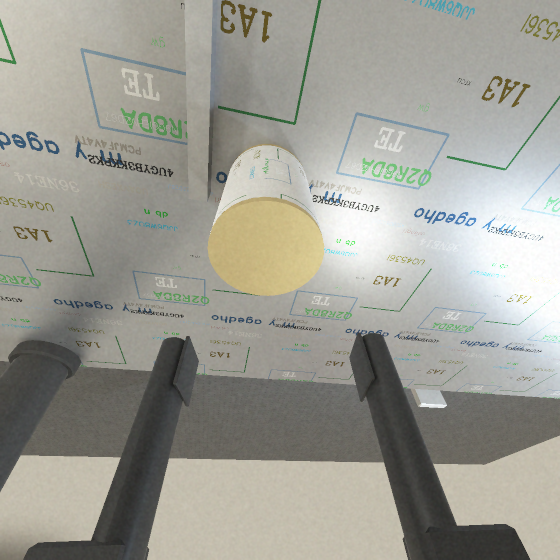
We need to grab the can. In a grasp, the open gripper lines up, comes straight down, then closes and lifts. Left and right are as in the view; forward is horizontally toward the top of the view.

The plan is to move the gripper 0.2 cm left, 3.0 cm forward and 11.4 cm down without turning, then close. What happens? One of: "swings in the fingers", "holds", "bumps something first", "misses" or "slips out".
slips out

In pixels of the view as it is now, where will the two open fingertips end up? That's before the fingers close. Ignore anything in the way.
(218, 174) and (318, 174)

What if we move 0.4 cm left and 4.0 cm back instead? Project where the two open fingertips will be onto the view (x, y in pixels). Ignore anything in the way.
(203, 392) and (330, 389)

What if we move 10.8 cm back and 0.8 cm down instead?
(230, 424) and (322, 421)

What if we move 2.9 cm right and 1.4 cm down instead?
(264, 320) and (407, 317)

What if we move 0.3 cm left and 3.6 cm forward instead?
(159, 285) and (363, 282)

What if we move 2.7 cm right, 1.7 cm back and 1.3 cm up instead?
(261, 397) and (415, 393)

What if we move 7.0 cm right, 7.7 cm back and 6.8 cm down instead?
(320, 327) and (401, 326)

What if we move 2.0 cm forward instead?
(182, 318) and (362, 314)

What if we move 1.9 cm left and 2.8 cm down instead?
(167, 301) and (301, 298)
